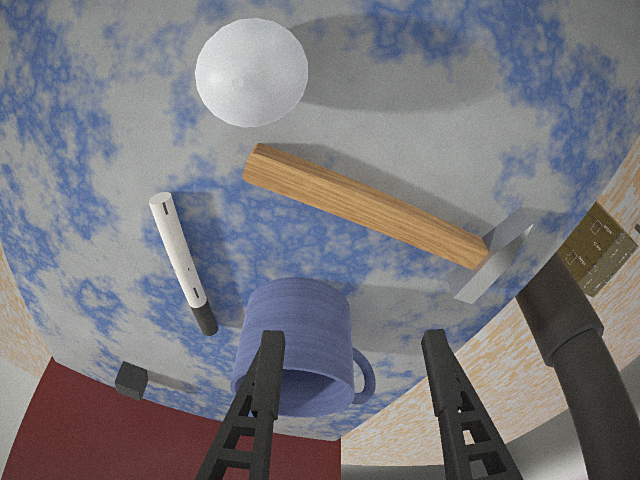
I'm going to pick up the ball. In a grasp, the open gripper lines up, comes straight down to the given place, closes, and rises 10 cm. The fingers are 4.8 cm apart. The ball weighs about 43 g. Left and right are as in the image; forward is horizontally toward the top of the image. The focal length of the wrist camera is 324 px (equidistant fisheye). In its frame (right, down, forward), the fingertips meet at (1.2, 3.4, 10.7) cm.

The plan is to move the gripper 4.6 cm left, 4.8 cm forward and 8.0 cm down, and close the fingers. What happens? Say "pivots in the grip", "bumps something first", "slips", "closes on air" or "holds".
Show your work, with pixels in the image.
Open fingertips: (202, 126) and (302, 121)
Their height above the table: 3.2 cm
Way in: clear.
The fingers overlap it by 0.9 cm from their tips.
They meet a corner or a slope.
That's too steep for friction to hold.
Answer: slips

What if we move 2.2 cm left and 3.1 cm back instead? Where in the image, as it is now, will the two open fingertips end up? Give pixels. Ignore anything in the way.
(239, 375) and (353, 379)

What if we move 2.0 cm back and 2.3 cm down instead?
(293, 320) and (402, 320)

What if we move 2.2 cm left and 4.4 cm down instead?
(245, 253) and (353, 254)

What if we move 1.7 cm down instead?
(289, 300) and (414, 300)

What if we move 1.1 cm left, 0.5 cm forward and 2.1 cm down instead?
(260, 282) and (387, 283)

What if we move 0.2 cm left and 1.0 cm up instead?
(276, 360) and (422, 359)

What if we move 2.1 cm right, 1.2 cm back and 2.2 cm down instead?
(342, 311) and (451, 308)
